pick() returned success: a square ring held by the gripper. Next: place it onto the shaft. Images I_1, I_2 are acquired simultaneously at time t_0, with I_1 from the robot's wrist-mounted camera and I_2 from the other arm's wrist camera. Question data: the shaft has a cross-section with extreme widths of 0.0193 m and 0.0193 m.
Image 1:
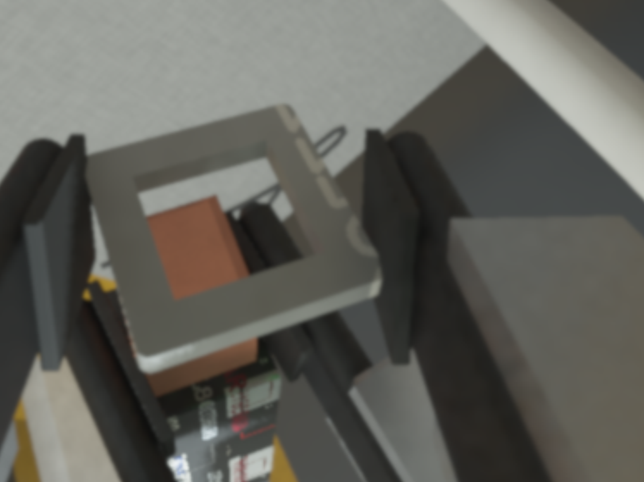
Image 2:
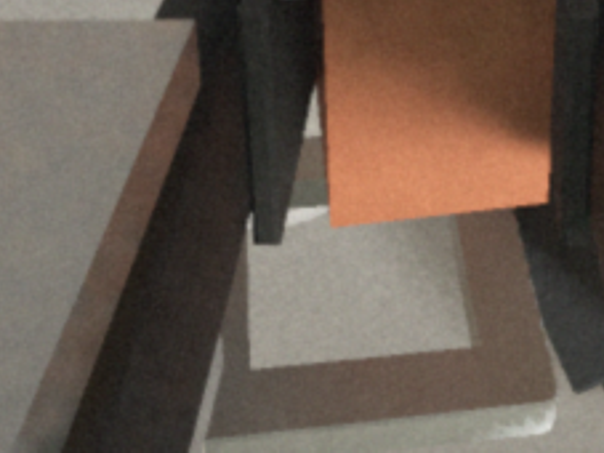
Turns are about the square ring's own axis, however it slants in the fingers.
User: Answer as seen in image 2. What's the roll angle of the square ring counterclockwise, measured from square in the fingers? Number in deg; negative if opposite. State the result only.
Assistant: -19.9
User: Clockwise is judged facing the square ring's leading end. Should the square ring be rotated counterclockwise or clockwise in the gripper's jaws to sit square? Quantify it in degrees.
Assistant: 19.9° counterclockwise
